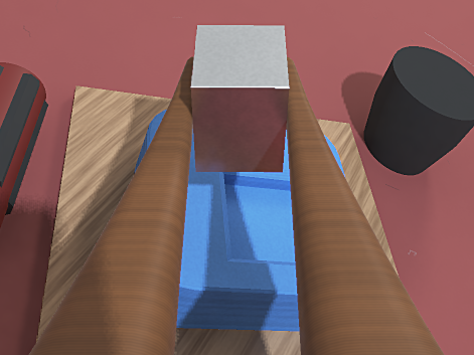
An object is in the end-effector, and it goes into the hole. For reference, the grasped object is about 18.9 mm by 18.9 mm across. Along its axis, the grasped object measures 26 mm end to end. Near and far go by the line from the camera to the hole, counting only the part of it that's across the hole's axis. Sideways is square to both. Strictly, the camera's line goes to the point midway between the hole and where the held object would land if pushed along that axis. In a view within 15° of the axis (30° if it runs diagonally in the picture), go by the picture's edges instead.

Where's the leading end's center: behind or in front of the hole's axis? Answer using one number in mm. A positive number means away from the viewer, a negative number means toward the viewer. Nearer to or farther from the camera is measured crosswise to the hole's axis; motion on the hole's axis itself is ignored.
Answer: -9.3

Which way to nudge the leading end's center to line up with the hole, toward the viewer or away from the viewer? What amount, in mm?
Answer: 9.3 mm away

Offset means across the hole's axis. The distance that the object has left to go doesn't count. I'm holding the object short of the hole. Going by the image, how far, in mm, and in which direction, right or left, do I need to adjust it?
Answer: 15.9 mm, right

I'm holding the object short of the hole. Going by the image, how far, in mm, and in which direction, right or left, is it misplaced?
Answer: 15.9 mm, left

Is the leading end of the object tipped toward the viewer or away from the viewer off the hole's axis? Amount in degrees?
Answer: 8° away

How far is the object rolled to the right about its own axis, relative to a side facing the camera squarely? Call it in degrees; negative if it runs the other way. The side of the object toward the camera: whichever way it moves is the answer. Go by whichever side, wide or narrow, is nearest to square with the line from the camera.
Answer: 0

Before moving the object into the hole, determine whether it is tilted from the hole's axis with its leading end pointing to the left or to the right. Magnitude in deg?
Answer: 15° right

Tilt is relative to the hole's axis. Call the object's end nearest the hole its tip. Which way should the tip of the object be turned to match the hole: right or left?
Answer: Left

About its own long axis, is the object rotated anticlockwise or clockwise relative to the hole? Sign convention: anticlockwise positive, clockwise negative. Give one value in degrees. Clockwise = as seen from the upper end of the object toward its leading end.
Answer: -6

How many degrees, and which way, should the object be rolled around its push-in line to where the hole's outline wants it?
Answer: 6° counterclockwise.
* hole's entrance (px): (274, 213)
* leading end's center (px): (239, 138)
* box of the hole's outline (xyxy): [225, 169, 327, 260]
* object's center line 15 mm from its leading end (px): (240, 91)
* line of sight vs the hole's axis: 40°
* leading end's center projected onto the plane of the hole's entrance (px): (207, 208)
